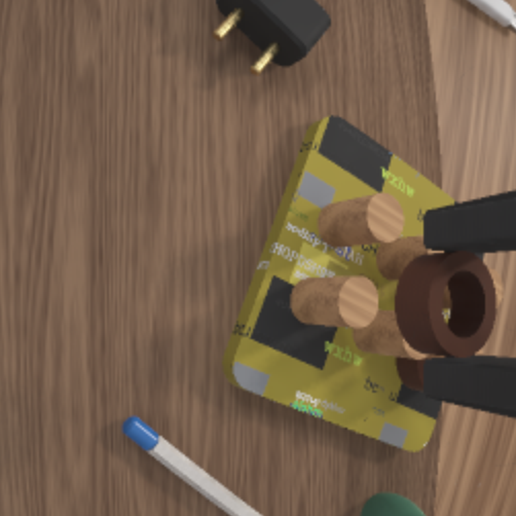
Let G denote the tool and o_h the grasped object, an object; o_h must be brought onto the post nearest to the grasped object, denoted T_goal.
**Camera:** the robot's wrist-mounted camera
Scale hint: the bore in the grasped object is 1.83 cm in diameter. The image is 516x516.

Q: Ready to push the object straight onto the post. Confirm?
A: Yes. It's lined up and straight, so guide it straight on.
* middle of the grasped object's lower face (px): (430, 304)
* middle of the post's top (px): (359, 302)
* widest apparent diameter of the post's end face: 52 px
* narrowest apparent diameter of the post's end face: 40 px
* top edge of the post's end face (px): (359, 276)
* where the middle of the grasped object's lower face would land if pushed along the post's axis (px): (358, 302)
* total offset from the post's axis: 0.3 mm
